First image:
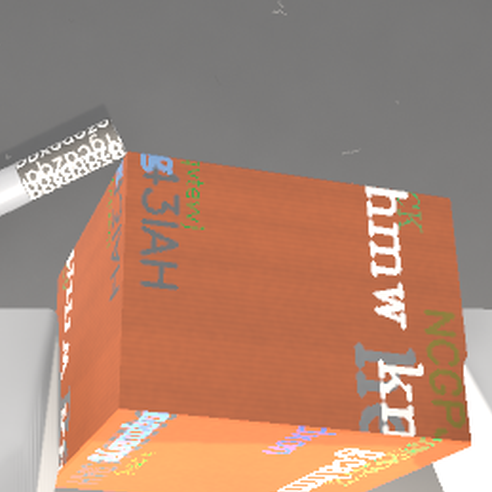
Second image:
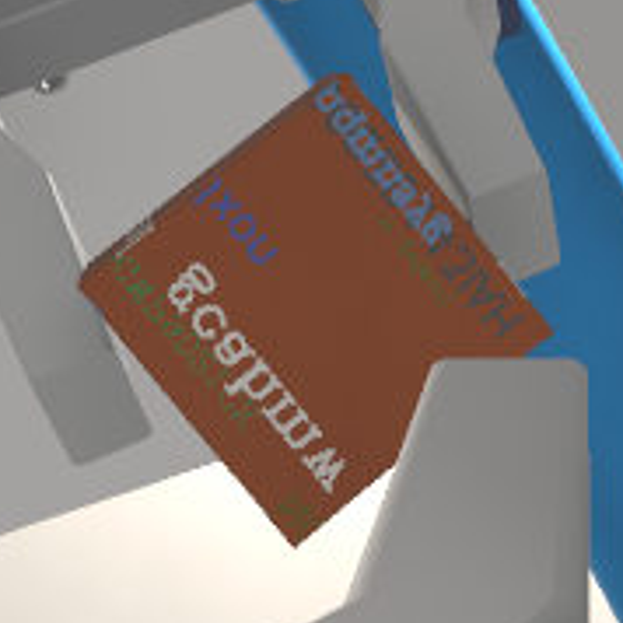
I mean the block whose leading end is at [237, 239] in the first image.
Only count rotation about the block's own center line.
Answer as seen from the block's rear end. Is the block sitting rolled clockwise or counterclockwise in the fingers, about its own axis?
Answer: Clockwise
